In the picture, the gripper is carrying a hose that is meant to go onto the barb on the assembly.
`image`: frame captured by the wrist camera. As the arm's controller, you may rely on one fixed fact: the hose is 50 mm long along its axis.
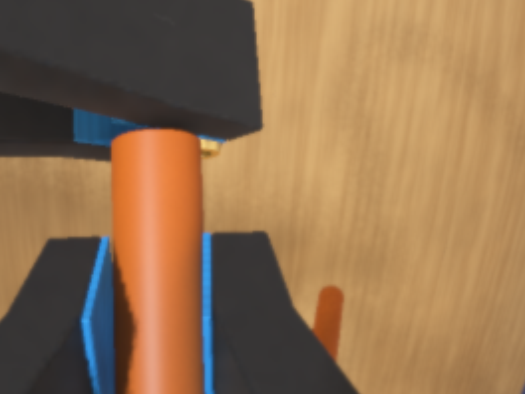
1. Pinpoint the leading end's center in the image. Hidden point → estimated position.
(156, 141)

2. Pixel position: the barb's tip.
(199, 154)

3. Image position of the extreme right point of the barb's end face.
(219, 153)

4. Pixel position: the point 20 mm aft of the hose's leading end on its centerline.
(158, 267)

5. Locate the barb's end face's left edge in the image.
(178, 154)

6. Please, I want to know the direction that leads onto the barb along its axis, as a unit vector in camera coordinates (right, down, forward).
[-0.02, -1.00, 0.03]

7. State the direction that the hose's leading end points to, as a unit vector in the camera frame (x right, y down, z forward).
[-0.02, -1.00, 0.03]

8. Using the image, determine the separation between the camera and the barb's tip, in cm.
13.5 cm

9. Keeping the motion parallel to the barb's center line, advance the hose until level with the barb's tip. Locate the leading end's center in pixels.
(156, 132)

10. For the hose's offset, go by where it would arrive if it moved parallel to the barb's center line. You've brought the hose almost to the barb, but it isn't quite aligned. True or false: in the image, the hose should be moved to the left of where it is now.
False

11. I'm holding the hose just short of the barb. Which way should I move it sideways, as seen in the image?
Right.

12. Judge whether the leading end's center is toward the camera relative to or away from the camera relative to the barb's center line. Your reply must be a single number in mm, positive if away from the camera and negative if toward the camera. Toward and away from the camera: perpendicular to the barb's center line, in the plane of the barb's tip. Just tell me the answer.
-13
